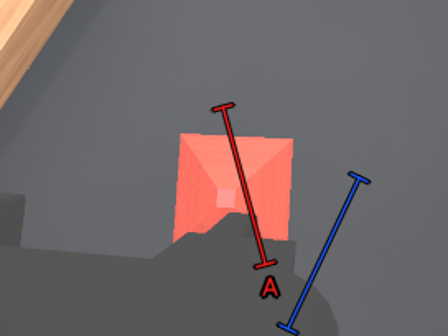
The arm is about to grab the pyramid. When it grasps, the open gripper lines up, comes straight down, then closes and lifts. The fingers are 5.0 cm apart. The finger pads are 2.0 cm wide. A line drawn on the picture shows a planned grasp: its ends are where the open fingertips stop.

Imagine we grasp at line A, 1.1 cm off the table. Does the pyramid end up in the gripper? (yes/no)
no
